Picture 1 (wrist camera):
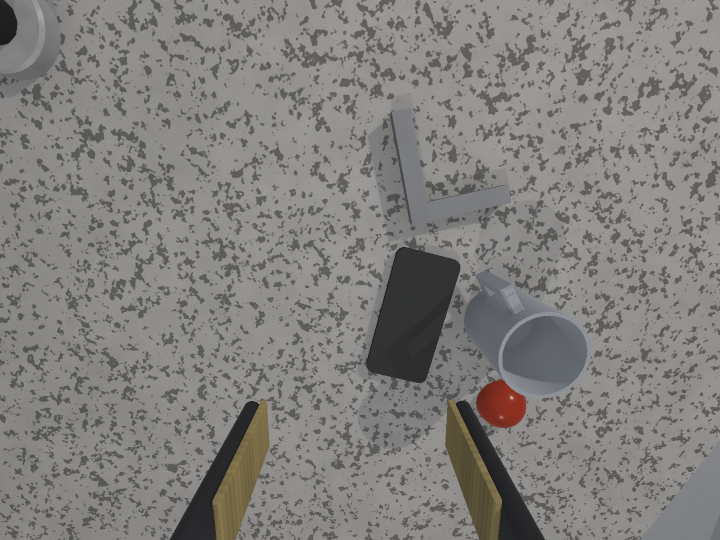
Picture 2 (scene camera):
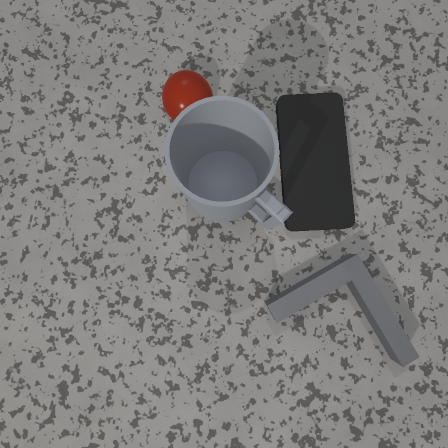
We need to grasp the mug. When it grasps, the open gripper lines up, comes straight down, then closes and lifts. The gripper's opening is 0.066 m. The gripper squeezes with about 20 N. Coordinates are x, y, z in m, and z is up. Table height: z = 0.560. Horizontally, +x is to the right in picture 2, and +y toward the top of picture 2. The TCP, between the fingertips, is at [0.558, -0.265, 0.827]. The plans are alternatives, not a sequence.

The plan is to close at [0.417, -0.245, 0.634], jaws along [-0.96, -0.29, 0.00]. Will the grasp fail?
No

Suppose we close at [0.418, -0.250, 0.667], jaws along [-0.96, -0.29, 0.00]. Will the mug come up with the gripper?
No

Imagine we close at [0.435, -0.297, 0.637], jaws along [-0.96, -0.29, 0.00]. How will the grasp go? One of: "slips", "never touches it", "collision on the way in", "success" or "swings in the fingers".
collision on the way in
